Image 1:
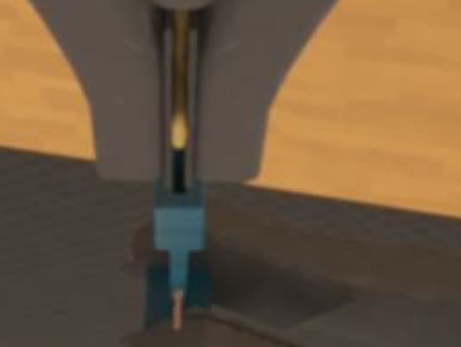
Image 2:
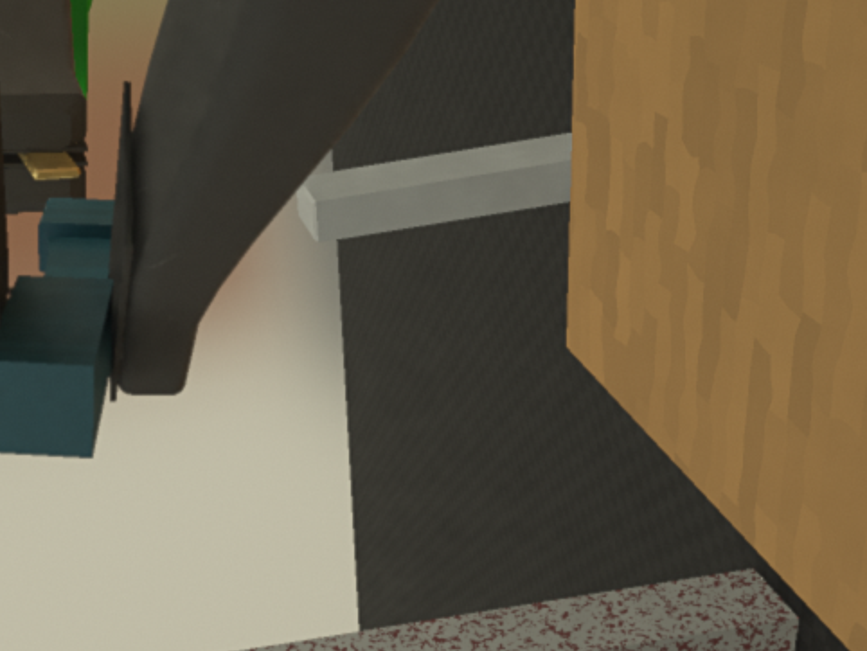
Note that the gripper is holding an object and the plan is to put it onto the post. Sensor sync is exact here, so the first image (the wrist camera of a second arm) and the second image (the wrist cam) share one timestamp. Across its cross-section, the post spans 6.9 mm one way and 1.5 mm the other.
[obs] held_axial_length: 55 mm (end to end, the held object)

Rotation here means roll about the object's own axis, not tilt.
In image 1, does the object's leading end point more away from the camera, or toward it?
toward
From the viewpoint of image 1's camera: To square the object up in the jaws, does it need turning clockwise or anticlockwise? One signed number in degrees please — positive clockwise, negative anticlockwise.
-0.7
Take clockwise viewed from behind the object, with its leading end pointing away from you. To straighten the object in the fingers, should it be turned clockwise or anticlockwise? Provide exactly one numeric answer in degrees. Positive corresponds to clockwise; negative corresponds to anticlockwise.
0.7
